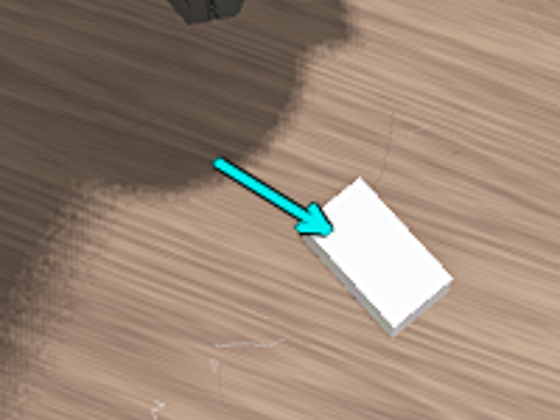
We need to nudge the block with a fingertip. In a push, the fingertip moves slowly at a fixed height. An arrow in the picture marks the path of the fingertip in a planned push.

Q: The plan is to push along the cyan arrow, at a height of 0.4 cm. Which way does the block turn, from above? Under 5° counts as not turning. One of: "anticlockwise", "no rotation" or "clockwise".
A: no rotation
